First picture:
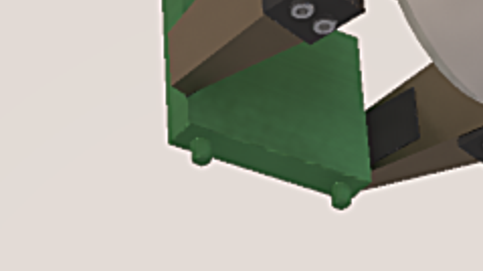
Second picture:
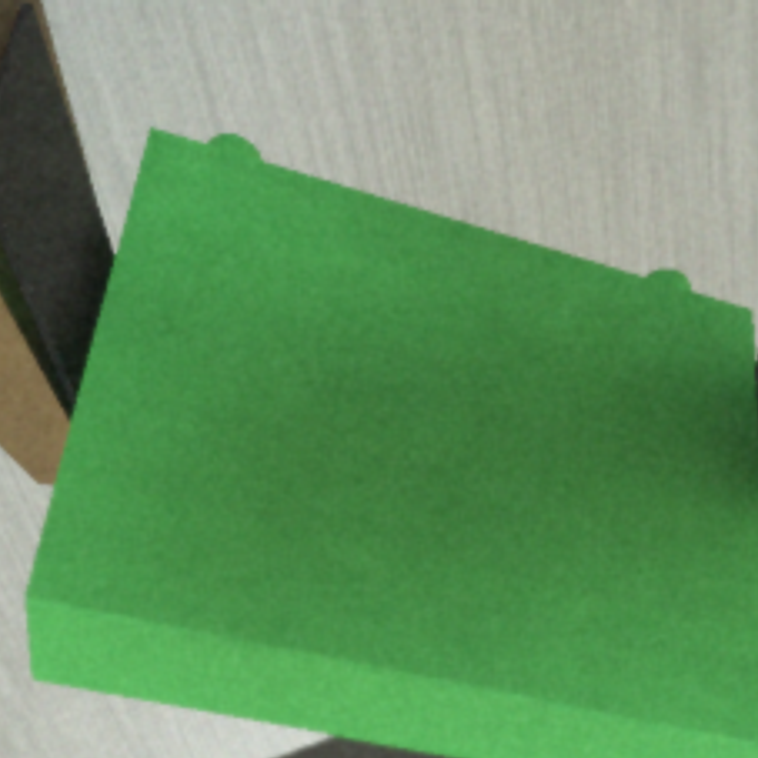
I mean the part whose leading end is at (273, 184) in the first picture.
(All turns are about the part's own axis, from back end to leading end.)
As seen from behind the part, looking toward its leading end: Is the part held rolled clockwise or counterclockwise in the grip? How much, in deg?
clockwise, 17°

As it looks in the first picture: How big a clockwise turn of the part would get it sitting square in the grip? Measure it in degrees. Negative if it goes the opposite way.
17

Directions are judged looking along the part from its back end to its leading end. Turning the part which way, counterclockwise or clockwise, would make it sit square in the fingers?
counterclockwise
